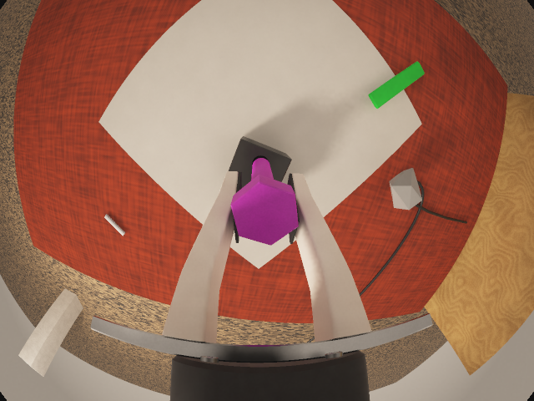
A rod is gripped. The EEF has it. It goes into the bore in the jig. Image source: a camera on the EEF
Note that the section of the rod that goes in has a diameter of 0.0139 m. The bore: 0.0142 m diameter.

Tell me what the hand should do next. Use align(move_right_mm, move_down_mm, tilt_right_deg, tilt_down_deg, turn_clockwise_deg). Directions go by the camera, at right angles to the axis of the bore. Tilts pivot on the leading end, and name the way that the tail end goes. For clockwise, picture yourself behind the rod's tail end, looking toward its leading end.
align(-0.2, 0.0, 1, -1, 0)
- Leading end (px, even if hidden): [261, 166]
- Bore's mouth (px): [260, 163]
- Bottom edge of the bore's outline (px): [260, 172]
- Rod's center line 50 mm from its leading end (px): [263, 187]
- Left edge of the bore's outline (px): [252, 164]
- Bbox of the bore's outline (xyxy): [252, 155, 269, 172]
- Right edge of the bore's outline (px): [269, 163]
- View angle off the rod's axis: 14°
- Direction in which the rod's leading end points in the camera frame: [-0.05, -0.39, 0.92]

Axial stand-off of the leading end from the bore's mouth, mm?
Unclear when looking along the axis: about 2 to 20 mm. A side view would settle it.
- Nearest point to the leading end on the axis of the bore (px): [261, 166]
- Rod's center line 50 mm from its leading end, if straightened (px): [263, 185]
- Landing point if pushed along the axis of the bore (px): [260, 163]
